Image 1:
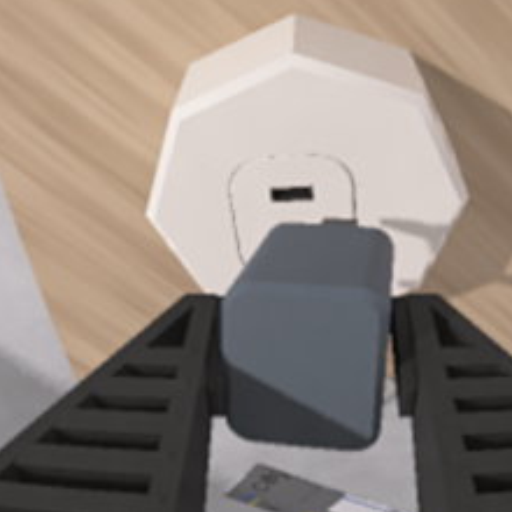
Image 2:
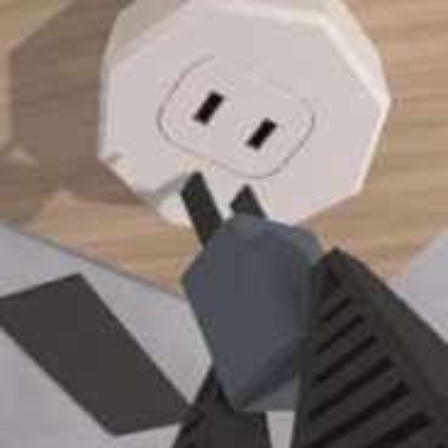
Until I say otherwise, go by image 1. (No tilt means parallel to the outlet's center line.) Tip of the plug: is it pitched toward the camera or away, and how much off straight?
Away, 20.7°

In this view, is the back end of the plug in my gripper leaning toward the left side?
Yes

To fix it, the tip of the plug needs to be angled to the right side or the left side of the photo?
It needs to be angled to the left side.

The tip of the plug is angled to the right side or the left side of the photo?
It is angled to the right side.

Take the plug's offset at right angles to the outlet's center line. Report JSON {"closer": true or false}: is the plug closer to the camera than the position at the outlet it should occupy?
{"closer": true}

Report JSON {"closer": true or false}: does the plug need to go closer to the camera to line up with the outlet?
{"closer": false}

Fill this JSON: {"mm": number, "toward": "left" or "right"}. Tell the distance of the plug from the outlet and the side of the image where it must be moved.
{"mm": 8.4, "toward": "left"}

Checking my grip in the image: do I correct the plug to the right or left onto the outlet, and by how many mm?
Left, 8.4 mm

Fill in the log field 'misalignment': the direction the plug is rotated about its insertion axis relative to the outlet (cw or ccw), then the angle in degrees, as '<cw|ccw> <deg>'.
cw 3.9

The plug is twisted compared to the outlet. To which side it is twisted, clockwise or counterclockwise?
Clockwise
